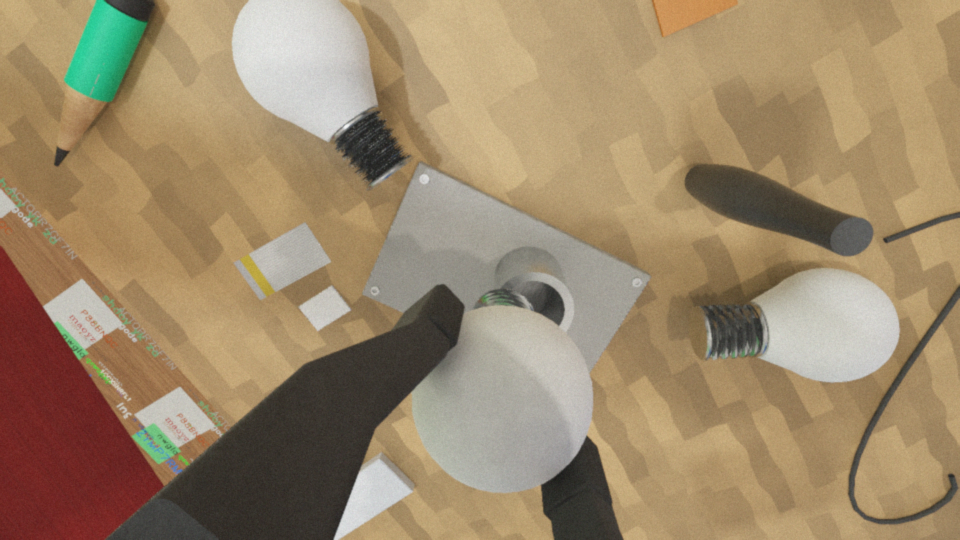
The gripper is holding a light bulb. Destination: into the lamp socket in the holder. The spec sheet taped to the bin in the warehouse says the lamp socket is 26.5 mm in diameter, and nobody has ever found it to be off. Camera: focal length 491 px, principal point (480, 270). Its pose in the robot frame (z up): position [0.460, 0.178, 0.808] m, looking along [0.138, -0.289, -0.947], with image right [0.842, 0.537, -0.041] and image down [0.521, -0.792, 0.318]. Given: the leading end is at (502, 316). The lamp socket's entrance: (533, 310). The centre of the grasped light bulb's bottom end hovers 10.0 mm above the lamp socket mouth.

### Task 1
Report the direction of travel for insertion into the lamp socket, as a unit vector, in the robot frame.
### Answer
[0.00, 0.00, -1.00]
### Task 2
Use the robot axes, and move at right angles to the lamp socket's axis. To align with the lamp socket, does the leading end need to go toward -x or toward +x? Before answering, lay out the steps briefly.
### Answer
Move to the right ≈ 12.6 mm, along [0.79, 0.62, 0.00]
Move away from the viewer ≈ 2.6 mm, along [0.62, -0.79, 0.00]
x: 12.6 × 0.79 + 2.6 × 0.62 = 11.6 mm
Final answer: +x
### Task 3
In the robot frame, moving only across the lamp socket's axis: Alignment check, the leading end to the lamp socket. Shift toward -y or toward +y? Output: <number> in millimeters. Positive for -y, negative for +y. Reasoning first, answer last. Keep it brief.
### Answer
Move to the right ≈ 12.6 mm, along [0.79, 0.62, 0.00]
Move away from the viewer ≈ 2.6 mm, along [0.62, -0.79, 0.00]
y: 12.6 × 0.62 + 2.6 × -0.79 = 5.8 mm
Final answer: -5.8
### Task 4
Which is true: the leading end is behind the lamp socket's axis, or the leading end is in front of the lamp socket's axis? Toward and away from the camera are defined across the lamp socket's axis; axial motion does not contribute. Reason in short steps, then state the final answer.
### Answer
Leading end at (502, 316), lamp socket at (533, 310)
Gap along the axis ≈ 10.0 mm
Pushed straight in, it lands at (502, 307)
Its miss has a component of 5.8 px toward the viewer
Scale that way ≈ 2.2 px/mm
Offset = 5.8 / 2.2 = 2.6 mm
Final answer: In front
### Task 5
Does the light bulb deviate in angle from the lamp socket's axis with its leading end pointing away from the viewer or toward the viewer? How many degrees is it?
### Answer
1 degree away
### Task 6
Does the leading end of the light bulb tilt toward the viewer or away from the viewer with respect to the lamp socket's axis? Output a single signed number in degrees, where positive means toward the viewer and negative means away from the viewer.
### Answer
-1
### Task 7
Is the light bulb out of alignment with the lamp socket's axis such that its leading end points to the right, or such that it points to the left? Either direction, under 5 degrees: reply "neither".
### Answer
neither
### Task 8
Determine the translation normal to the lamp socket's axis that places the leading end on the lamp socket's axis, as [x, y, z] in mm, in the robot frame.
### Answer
[11.5, 5.7, 0.0]
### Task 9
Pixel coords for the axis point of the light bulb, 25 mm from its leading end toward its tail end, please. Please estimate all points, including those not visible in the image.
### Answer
(502, 344)
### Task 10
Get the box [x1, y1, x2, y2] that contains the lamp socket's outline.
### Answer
[501, 281, 564, 339]
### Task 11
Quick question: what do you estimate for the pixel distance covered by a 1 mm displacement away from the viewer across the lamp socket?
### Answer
2.2
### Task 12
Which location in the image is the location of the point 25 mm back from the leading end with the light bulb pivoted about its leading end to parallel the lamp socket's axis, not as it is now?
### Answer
(502, 345)
